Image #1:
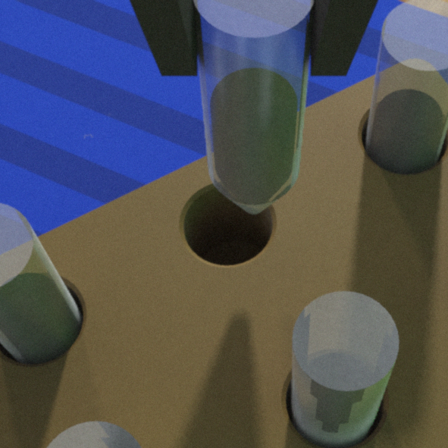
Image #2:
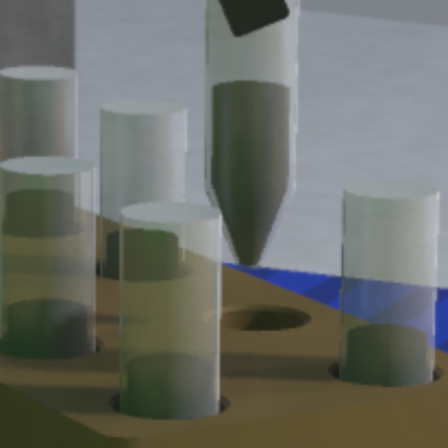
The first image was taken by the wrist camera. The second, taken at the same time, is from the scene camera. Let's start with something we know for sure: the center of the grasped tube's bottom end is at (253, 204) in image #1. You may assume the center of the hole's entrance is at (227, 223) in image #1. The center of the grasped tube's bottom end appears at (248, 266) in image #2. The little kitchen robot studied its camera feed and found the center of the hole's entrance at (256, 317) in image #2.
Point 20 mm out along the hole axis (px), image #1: (221, 173)
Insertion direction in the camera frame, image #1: [0.04, 0.40, 0.92]
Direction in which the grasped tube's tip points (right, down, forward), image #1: [0.00, 0.39, 0.92]
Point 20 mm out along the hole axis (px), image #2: (258, 214)
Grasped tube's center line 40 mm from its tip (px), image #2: (251, 55)
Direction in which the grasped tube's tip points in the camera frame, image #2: [-0.04, 0.96, 0.29]
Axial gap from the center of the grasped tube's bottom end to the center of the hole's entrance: 11.2 mm
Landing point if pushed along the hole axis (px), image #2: (247, 325)
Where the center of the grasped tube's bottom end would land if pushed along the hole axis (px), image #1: (255, 231)

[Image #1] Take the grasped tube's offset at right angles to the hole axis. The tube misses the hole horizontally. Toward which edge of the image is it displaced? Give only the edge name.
right

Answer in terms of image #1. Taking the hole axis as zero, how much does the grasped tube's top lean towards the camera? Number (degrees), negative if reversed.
0

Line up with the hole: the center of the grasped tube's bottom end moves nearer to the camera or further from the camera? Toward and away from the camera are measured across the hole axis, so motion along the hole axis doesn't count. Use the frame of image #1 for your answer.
Further

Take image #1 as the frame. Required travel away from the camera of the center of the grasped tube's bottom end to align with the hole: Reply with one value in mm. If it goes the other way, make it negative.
2.5

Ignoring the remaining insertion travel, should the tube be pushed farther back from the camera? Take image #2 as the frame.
Yes.

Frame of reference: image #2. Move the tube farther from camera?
Yes
